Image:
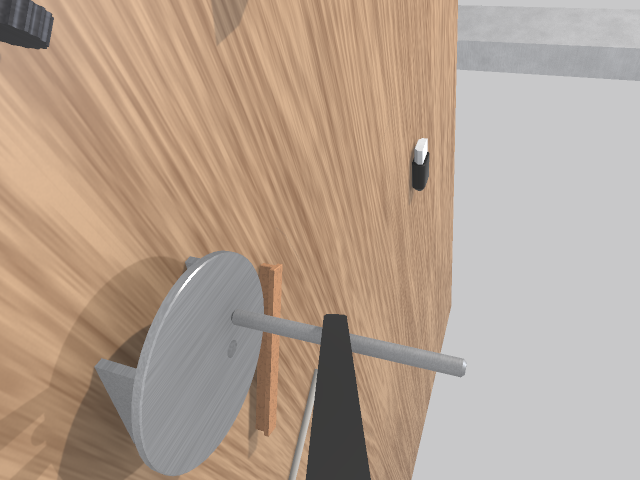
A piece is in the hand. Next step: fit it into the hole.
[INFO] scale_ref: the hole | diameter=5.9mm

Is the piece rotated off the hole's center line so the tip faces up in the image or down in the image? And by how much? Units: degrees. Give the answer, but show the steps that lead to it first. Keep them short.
Tip at [233, 316]
50 mm back along its center line: [388, 351]
If it were straight, that would be at [387, 353]
The difference has a component of 2.7 px up in the image
At about 3.56 px/mm, that's 2.7 / 3.56 = 0.8 mm
Its rear end leans asin(0.8 / 50) = 1° that way, so its tip points down in the image
So: 1 degree down
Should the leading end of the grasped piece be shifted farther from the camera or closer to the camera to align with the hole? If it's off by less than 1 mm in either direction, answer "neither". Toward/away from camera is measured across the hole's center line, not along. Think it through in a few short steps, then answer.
Tip at [233, 316], hole at [232, 348]
Gap along the axis ≈ 0.2 mm
Pushed straight in, it lands at [233, 316]
Its miss has a component of 7.8 px closer to the camera
Scale that way ≈ 1.39 px/mm
Offset = 7.8 / 1.39 = 5.6 mm
So: farther
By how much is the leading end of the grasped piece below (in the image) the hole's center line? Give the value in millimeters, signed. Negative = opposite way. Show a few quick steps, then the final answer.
Tip at [233, 316], hole at [232, 348]
Gap along the axis ≈ 0.2 mm
Pushed straight in, it lands at [233, 316]
Its miss has a component of 32.0 px up in the image
Scale that way ≈ 3.21 px/mm
Offset = 32.0 / 3.21 = 10.0 mm
So: -10.0
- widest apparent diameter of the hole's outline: 19 px
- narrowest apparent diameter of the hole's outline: 8 px
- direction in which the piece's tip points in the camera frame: [-0.93, -0.16, 0.32]
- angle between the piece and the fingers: 70 degrees
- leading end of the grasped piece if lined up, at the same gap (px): [232, 349]
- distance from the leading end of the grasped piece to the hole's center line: 11.5 mm
